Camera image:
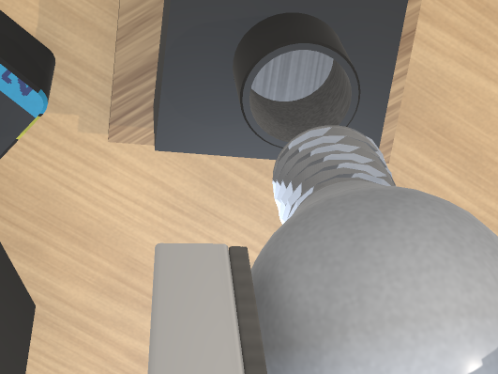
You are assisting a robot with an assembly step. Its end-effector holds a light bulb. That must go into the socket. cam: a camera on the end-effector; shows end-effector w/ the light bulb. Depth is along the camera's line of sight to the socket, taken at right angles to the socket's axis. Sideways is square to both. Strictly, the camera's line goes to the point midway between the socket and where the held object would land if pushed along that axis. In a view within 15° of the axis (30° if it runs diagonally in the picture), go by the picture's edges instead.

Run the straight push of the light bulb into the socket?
Yes. It's lined up and straight, so slide it straight in.
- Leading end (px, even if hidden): (327, 173)
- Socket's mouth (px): (300, 97)
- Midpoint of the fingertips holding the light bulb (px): (384, 321)
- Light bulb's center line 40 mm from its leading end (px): (392, 352)
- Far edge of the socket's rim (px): (315, 139)
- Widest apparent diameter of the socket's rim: 103 px
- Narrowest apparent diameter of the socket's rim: 91 px
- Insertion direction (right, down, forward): [-0.01, -0.37, 0.93]
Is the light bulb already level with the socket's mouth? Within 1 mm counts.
No
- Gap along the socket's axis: 27 mm
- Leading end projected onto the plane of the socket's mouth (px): (299, 97)
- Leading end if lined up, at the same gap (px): (328, 173)
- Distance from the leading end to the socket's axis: 0 mm
